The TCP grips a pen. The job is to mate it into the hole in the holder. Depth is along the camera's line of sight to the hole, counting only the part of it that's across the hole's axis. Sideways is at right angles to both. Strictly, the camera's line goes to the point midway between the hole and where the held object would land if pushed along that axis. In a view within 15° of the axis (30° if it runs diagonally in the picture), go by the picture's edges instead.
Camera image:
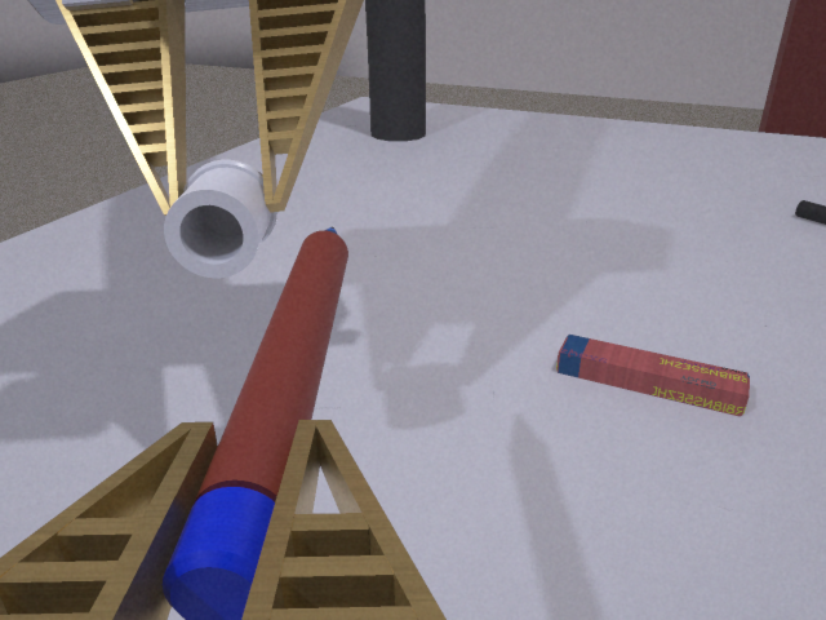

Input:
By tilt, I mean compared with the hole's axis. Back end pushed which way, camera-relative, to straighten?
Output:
Toward the camera.

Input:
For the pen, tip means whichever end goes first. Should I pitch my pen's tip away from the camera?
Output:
Yes.

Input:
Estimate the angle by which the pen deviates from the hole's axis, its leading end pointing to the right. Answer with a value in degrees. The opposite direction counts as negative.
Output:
3

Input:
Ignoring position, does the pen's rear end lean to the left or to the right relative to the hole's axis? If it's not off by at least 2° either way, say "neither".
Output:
left

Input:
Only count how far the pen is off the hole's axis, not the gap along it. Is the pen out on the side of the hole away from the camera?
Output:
No

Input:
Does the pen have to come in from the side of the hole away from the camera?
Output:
No
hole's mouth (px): (211,235)
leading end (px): (332,228)
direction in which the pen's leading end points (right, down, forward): [-0.01, -0.43, 0.90]
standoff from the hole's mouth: 0.9 mm
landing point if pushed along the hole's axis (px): (332,227)
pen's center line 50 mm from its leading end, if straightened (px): (317,327)
